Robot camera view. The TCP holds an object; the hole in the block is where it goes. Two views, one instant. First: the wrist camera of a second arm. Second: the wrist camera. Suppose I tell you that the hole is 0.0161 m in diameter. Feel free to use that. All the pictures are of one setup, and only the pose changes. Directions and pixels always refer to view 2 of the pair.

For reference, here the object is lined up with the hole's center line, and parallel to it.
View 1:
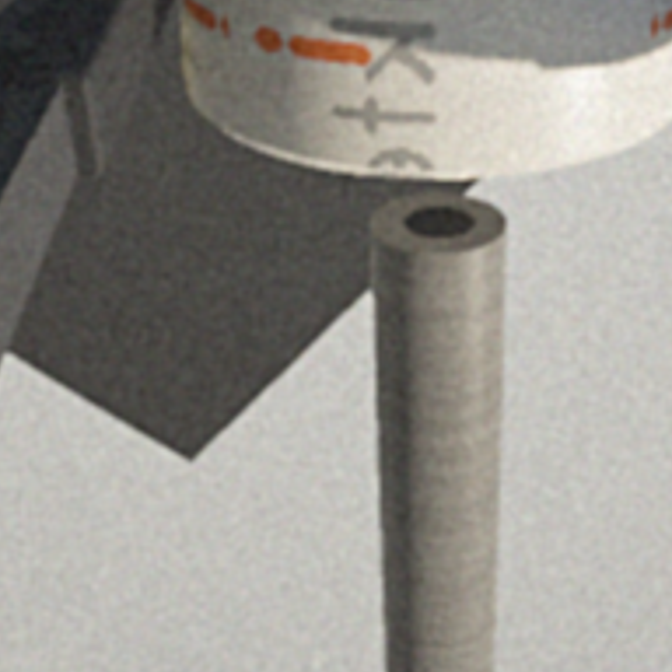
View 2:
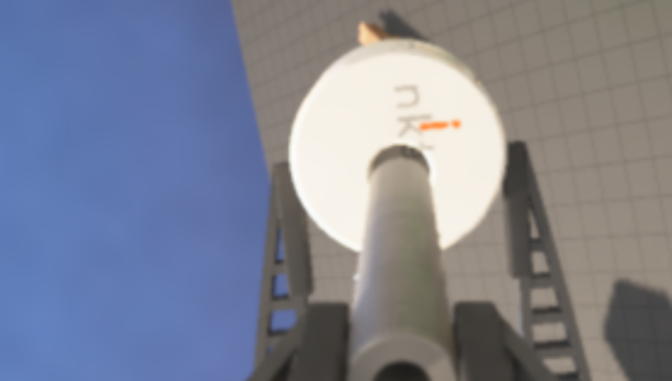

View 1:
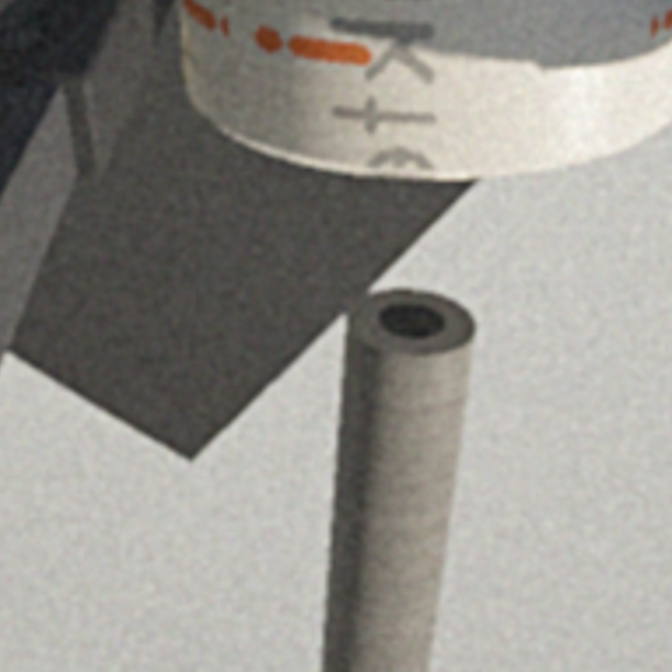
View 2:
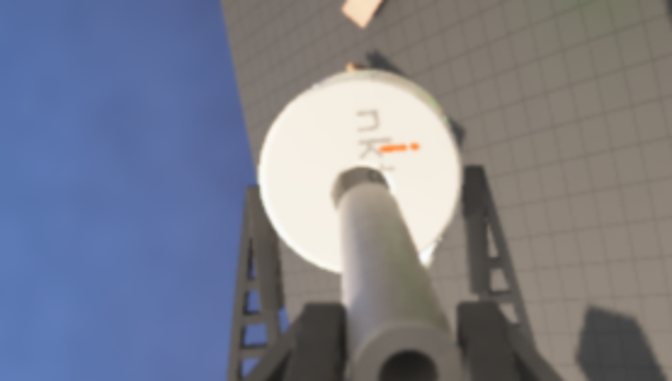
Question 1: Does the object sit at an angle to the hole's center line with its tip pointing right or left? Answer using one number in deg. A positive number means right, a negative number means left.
-6

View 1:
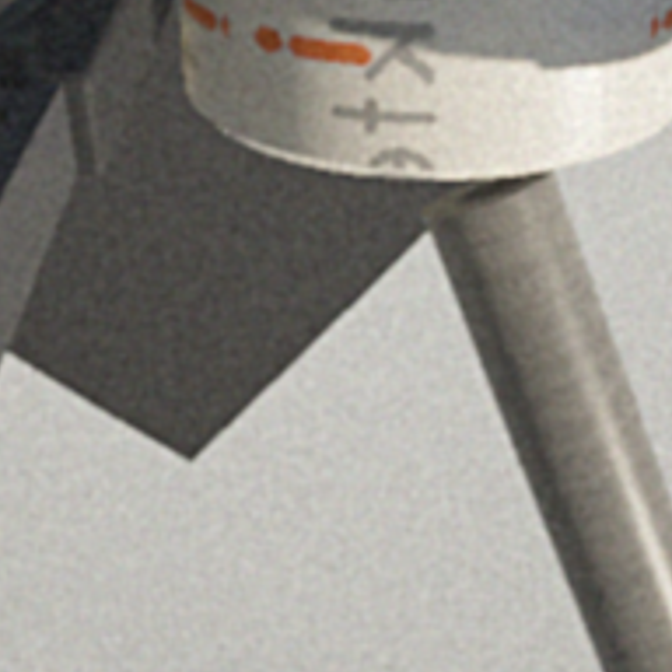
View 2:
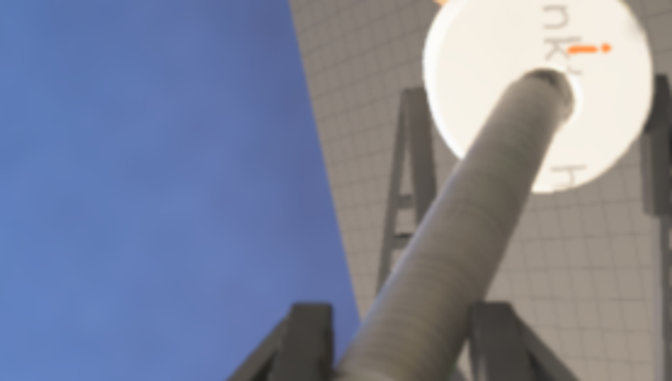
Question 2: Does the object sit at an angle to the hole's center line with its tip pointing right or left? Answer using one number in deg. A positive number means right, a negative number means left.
19

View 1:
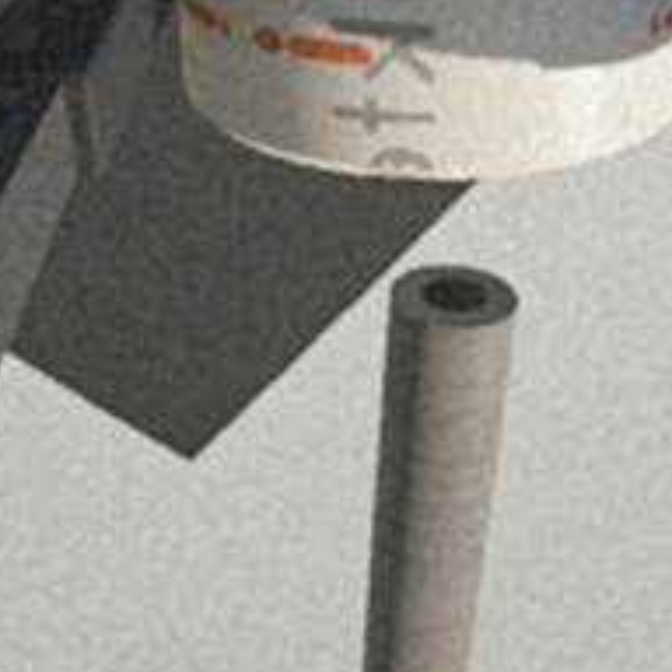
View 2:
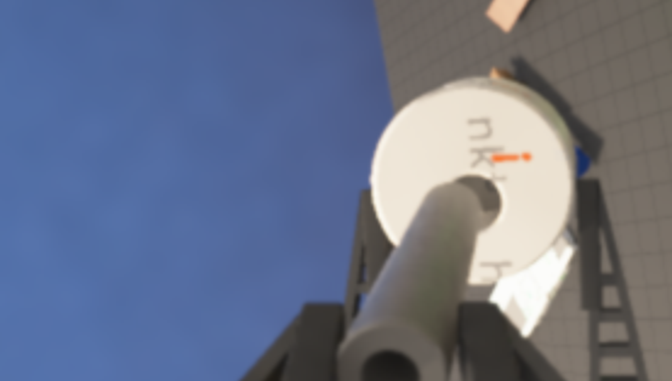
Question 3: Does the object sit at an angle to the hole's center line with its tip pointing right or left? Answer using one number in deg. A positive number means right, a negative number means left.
-5

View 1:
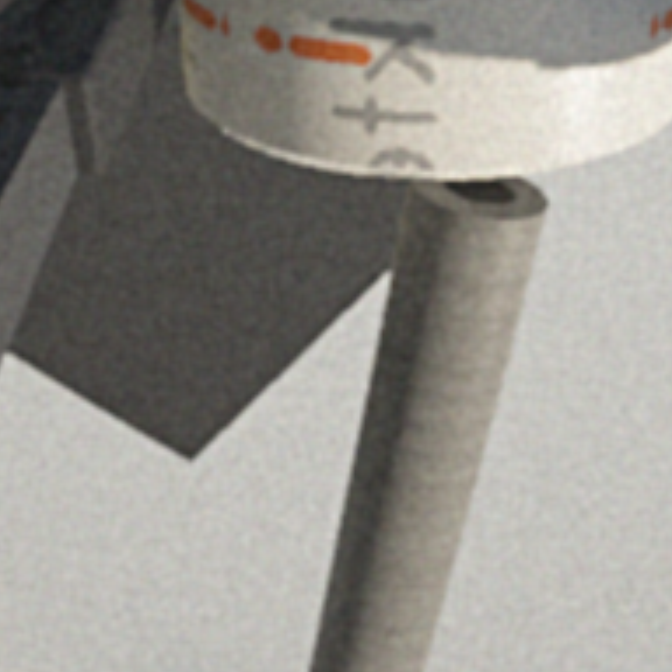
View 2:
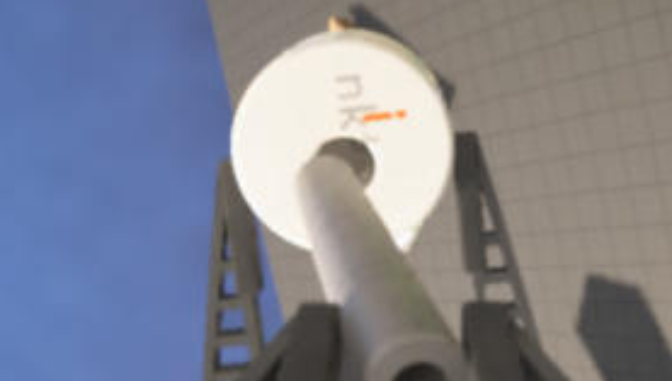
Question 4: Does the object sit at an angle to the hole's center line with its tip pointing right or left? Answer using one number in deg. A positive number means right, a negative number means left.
-11

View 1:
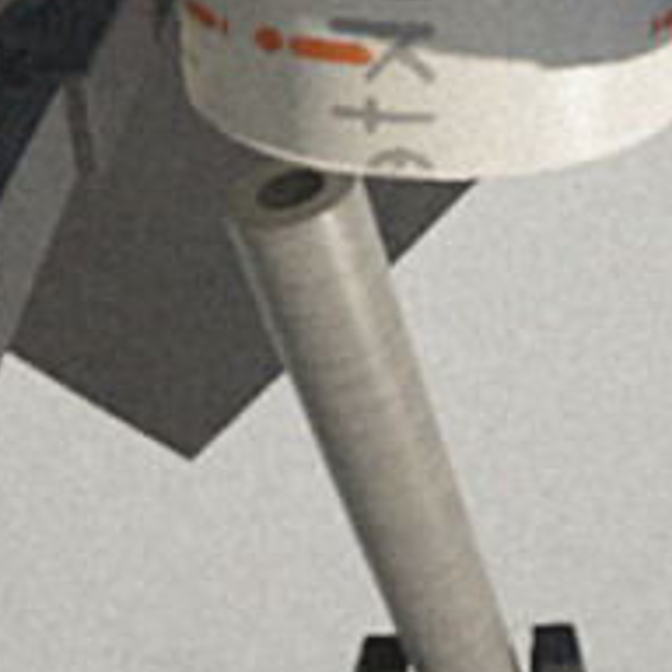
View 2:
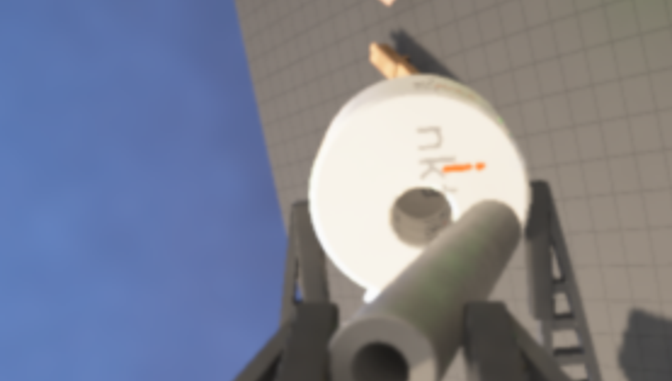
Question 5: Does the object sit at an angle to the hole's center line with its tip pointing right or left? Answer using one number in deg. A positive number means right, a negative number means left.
12
